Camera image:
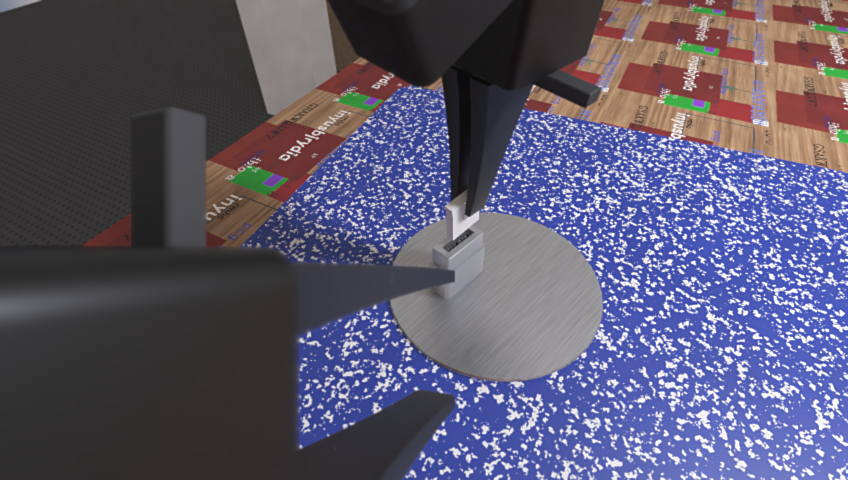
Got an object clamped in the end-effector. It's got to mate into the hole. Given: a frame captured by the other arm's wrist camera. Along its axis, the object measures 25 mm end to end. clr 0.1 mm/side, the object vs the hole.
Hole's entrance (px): (458, 239)
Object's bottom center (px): (463, 228)
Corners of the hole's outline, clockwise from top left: (441, 247), (467, 228), (474, 232), (448, 252)
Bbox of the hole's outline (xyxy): [441, 228, 474, 252]
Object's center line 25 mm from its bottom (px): (463, 197)
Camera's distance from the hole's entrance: 26.7 cm
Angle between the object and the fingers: 8 degrees
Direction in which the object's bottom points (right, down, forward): [0.06, 0.66, 0.75]
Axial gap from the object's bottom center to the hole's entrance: 0.0056 m
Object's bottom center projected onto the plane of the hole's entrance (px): (462, 234)
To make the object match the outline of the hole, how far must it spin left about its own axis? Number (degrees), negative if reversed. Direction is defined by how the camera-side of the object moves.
0
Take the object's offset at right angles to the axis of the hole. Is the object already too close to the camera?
No
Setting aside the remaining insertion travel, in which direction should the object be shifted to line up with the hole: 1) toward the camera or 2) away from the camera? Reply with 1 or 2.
1
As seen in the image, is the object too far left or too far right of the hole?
Too far right
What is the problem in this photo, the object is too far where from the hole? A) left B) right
B
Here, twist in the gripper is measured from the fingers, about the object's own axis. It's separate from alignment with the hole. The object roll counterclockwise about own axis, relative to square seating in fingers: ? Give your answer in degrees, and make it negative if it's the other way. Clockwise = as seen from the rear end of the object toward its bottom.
0
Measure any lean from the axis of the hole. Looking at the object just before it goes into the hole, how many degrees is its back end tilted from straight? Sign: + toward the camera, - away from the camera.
+4°
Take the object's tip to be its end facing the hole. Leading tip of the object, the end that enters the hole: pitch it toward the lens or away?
Toward the lens
